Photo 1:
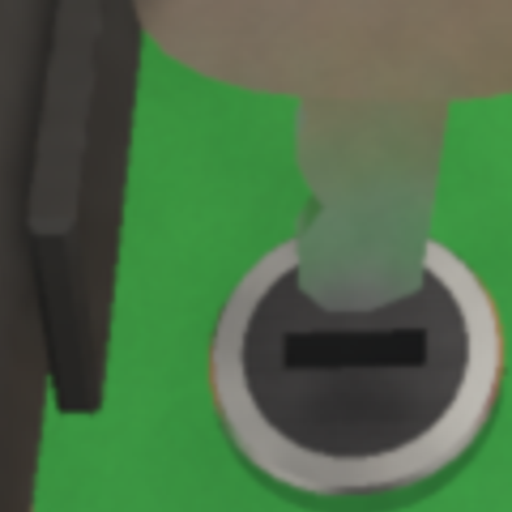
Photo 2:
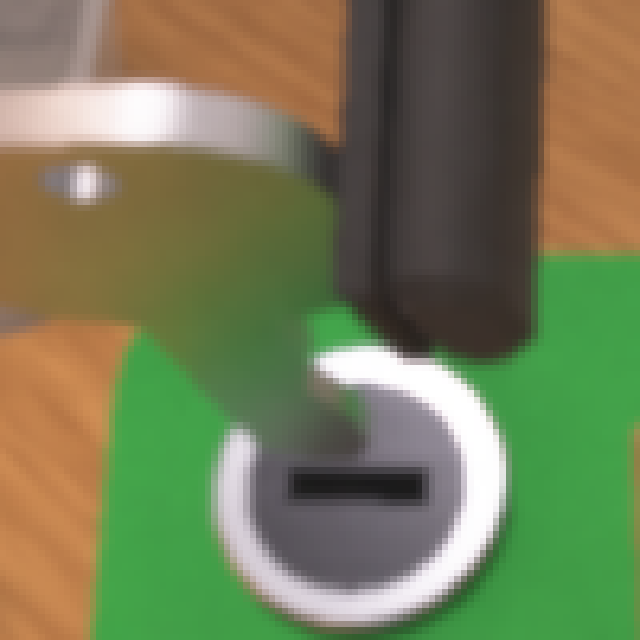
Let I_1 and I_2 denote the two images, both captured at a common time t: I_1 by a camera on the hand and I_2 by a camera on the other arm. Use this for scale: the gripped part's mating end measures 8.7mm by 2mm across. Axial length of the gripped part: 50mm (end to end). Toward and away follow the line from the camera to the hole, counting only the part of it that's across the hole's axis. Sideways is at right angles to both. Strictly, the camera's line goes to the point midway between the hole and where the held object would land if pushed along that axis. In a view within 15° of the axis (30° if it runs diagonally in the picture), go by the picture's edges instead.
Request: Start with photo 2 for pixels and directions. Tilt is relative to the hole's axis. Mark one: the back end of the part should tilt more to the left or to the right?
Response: right

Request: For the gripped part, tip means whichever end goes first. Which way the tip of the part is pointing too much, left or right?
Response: It points too much to the right.

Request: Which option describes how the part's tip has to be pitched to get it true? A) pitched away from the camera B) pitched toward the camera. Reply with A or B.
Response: A

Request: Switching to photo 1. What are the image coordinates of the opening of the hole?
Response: (355, 349)

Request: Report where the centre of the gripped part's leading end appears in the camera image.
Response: (347, 295)

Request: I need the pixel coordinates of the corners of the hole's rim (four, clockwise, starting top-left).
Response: (284, 332), (427, 329), (427, 366), (283, 369)

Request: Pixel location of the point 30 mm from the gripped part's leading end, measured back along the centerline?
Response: (375, 24)

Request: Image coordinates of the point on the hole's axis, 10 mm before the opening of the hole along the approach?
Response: (346, 273)

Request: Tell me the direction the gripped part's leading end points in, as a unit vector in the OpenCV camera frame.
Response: [-0.09, 0.66, 0.74]

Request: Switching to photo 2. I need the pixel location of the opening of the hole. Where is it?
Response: (358, 485)

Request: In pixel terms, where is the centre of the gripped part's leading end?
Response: (338, 445)

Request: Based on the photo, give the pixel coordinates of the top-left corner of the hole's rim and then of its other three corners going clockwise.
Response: (288, 466), (430, 466), (428, 504), (285, 503)

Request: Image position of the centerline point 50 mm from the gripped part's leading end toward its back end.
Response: (47, 117)

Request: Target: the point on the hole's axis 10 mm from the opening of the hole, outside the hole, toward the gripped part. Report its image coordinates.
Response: (328, 434)

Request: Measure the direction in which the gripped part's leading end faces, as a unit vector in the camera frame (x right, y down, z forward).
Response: [0.14, 0.33, 0.93]

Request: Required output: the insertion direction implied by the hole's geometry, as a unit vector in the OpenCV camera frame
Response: [0.03, 0.33, 0.94]

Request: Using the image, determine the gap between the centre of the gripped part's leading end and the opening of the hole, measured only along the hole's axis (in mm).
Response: 7.5 mm

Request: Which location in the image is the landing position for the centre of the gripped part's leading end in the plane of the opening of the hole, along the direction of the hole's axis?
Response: (360, 483)

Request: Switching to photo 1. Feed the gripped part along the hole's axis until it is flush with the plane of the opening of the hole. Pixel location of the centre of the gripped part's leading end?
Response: (353, 351)
